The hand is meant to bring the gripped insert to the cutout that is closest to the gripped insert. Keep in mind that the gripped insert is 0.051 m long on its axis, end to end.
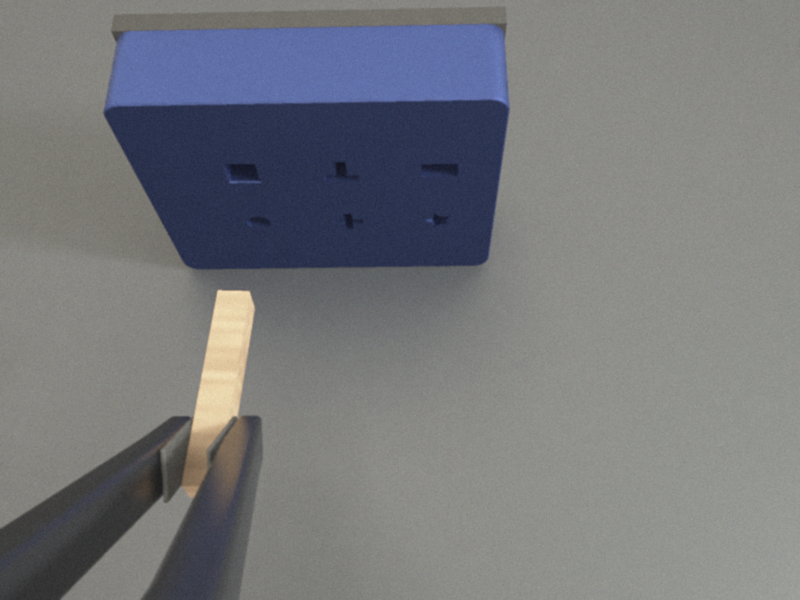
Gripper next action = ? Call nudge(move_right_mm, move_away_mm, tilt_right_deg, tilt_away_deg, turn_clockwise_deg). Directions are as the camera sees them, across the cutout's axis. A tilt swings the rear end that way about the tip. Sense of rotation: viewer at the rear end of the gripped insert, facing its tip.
nudge(-1.7, -0.8, 4, 5, 0)
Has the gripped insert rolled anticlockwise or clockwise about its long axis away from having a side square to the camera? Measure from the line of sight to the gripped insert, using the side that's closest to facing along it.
Anticlockwise
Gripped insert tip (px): (236, 299)
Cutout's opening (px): (242, 173)
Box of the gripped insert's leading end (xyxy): [217, 290, 254, 307]
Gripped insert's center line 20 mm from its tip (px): (224, 369)
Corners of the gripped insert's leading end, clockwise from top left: (217, 290), (249, 291), (254, 307), (224, 307)
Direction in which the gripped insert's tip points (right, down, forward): [0.05, -0.85, 0.52]
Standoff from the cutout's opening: 37.9 mm
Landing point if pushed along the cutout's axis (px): (248, 175)
